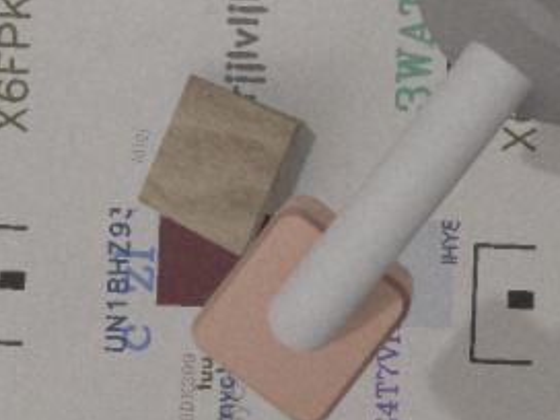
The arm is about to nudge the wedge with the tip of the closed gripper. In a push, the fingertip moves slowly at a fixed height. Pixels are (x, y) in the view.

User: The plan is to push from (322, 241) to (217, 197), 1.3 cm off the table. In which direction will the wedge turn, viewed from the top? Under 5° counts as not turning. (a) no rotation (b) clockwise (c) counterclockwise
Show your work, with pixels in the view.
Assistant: In the view, it goes mostly left.
The center of mass is at (232, 168).
The push's line passes below the center of mass.
Pushing left, below the center of mass, turns it clockwise.
Answer: b
